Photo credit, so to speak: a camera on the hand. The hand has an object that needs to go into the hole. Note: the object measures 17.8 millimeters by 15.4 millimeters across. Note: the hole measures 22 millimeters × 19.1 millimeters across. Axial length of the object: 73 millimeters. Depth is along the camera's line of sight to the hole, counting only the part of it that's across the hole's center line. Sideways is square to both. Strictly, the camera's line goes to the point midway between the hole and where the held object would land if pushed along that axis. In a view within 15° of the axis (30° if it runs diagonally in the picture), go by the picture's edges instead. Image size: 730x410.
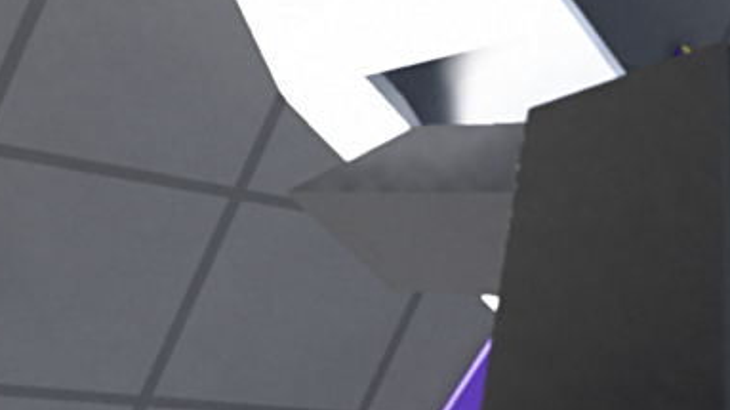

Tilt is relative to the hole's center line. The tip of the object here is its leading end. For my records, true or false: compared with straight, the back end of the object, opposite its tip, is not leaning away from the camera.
True
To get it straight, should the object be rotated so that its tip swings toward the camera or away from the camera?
Toward the camera
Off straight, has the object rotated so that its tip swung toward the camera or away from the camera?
Away from the camera
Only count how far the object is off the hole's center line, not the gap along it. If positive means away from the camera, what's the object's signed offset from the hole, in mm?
-7 mm
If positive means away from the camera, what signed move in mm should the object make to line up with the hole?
+7 mm
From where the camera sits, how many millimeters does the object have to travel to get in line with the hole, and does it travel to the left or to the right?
14 mm, to the right
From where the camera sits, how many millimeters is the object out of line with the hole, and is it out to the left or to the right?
14 mm, to the left
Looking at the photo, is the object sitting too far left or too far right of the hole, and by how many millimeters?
Too far left, 14 mm
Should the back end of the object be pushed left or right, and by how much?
Left, 34°
